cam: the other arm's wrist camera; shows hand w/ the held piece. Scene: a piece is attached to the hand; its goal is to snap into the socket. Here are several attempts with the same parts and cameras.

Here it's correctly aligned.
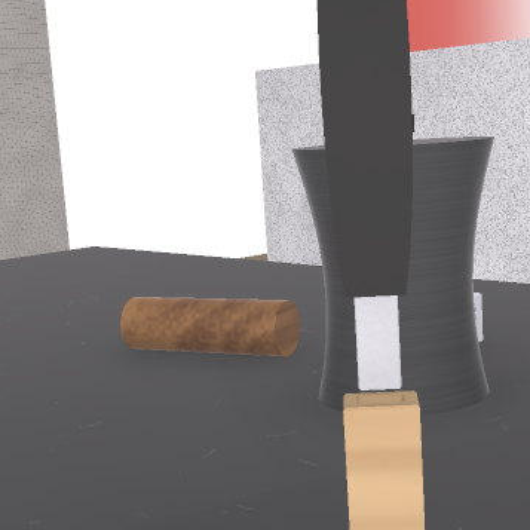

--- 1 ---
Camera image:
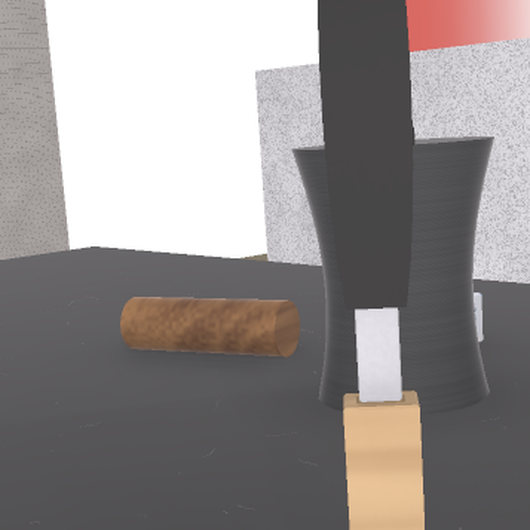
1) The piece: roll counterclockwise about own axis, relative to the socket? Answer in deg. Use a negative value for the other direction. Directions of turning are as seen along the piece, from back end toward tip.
0

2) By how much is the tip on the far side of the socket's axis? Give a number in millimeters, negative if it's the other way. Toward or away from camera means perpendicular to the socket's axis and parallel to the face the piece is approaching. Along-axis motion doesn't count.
0.0

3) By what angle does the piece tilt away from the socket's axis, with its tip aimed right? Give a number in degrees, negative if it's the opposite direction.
0

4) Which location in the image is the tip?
[380, 398]

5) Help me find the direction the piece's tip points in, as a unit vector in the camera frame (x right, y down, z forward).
[0.06, 0.98, 0.17]

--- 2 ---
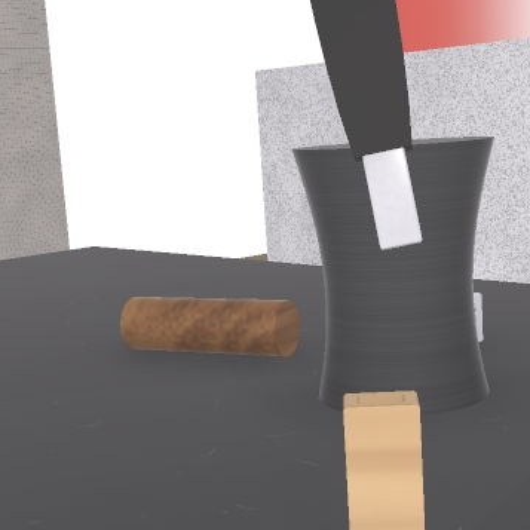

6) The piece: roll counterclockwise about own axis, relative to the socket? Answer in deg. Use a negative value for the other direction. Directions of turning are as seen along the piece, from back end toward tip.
-3

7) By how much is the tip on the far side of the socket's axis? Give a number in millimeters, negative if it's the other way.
+4.7

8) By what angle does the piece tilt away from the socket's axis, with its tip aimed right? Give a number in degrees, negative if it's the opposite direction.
+8

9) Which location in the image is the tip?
[401, 245]

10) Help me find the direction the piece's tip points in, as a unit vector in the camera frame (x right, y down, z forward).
[0.19, 0.98, -0.03]

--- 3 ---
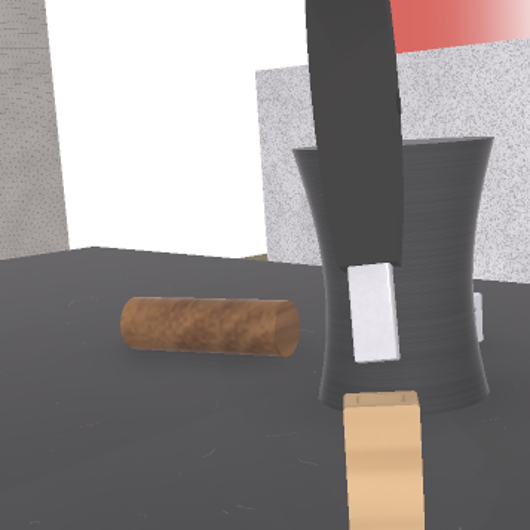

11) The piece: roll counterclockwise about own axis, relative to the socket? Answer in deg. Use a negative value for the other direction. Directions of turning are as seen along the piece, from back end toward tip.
-8

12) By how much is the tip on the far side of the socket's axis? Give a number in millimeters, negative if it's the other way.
-1.4

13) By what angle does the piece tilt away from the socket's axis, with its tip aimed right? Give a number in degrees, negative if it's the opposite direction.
+2

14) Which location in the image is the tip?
[377, 360]

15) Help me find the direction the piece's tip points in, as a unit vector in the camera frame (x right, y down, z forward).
[0.07, 0.99, -0.13]

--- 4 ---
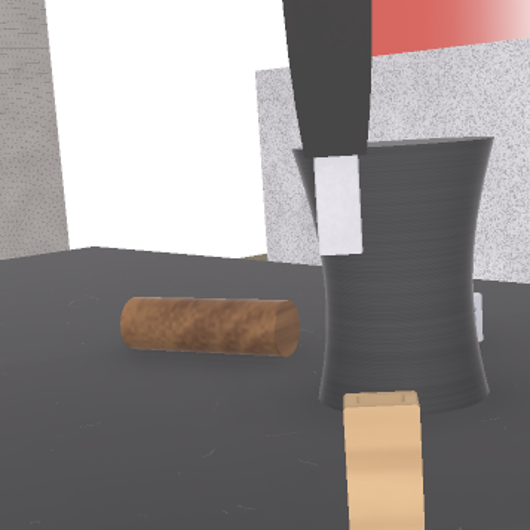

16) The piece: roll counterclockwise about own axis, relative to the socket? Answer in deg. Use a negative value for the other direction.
0

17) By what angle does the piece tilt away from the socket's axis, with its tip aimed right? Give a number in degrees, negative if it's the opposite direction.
0

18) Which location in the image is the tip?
[341, 253]

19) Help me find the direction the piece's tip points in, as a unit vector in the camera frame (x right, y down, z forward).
[0.06, 0.98, 0.17]

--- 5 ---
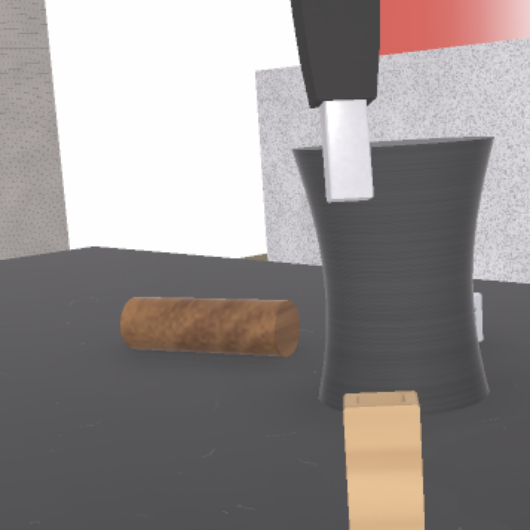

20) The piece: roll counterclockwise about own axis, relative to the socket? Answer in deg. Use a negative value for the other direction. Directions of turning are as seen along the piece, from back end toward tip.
+14

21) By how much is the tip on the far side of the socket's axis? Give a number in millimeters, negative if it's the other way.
0.0

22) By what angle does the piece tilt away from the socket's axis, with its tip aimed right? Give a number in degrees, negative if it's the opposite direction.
+1

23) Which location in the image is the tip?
[350, 199]

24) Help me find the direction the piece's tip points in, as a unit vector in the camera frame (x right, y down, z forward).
[0.07, 1.00, -0.02]

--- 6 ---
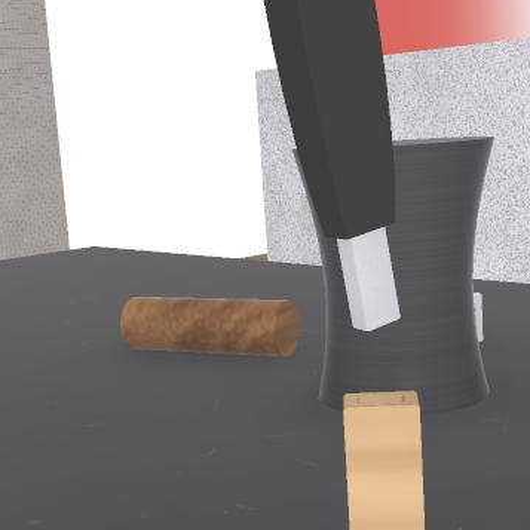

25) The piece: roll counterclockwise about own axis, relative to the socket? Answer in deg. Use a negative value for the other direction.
+37

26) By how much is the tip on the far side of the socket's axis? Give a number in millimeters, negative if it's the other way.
-2.2

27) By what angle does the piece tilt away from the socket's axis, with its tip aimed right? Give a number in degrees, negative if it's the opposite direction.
+7

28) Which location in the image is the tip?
[376, 323]

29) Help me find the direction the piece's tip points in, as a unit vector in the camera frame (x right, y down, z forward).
[0.19, 0.94, 0.27]
